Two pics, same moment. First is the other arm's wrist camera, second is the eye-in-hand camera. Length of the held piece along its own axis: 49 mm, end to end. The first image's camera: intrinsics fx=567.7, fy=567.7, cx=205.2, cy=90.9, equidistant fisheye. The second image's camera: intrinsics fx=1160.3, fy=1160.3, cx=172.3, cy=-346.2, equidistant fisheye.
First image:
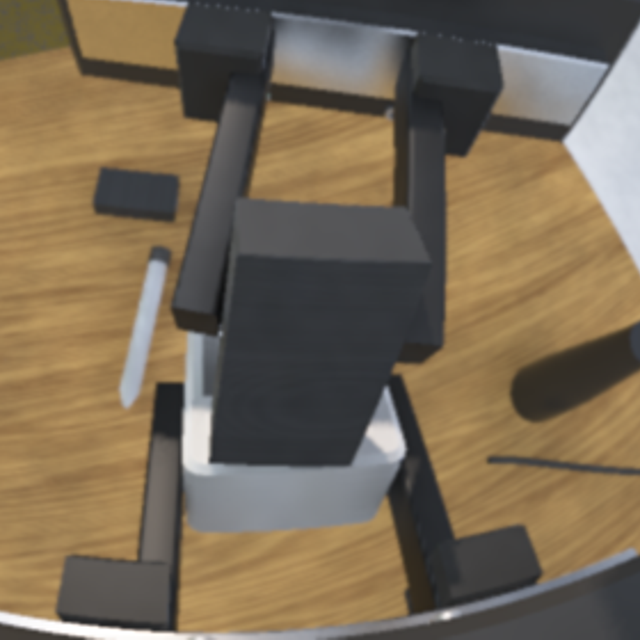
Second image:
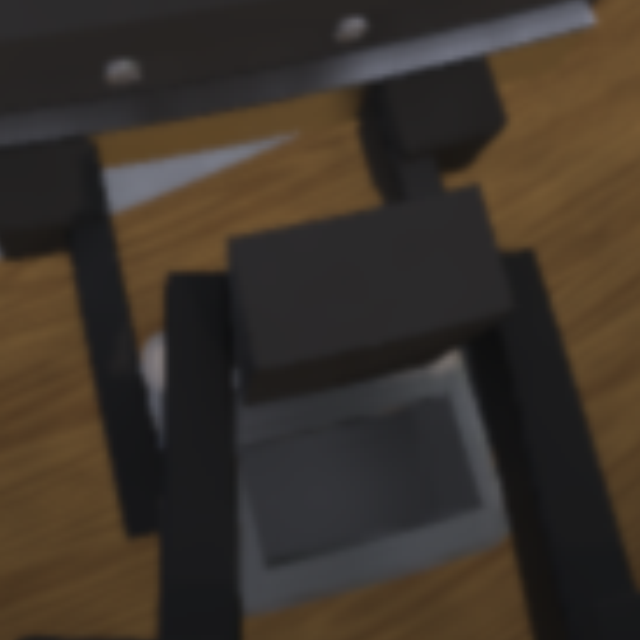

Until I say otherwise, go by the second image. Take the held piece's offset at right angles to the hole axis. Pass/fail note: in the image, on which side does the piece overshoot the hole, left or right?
Left
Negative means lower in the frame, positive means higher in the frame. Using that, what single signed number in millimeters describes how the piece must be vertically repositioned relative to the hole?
-20 mm
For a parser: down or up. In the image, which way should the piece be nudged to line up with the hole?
down
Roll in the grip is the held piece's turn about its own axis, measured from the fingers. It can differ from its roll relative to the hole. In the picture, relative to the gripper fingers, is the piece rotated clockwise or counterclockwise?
It's rotated counterclockwise.
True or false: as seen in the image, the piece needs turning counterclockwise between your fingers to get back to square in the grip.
False
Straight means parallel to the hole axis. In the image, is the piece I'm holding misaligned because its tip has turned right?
Yes
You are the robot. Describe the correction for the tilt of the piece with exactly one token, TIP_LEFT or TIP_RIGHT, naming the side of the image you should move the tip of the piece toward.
TIP_LEFT
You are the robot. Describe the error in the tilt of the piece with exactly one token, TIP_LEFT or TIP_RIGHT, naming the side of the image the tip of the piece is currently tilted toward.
TIP_RIGHT
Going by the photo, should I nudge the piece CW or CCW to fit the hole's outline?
Nudge it 2° CCW.
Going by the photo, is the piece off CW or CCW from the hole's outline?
It's off 2° CW.
